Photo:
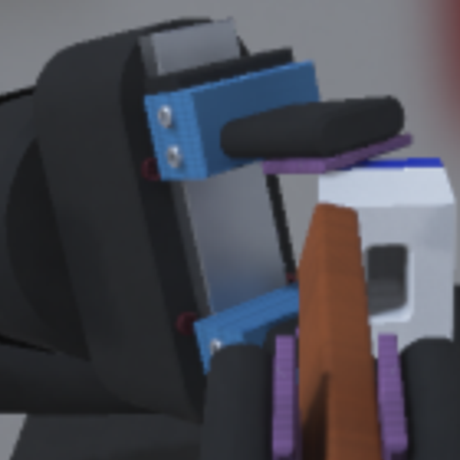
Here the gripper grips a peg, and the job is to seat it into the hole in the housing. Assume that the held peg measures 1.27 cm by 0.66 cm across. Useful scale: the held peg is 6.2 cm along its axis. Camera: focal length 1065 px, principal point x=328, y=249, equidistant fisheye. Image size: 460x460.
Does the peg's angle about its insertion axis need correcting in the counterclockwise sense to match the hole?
Yes.

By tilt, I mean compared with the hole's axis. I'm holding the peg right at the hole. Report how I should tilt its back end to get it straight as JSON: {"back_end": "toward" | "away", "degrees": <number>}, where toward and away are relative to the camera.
{"back_end": "toward", "degrees": 7.4}

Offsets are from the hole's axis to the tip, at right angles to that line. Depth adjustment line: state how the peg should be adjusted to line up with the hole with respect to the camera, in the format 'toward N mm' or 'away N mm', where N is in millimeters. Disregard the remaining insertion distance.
away 13.4 mm

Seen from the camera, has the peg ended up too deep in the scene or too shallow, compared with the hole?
Too shallow

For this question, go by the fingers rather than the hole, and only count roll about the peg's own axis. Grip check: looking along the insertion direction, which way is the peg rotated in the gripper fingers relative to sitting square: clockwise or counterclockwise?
Clockwise

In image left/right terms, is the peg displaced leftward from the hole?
Yes
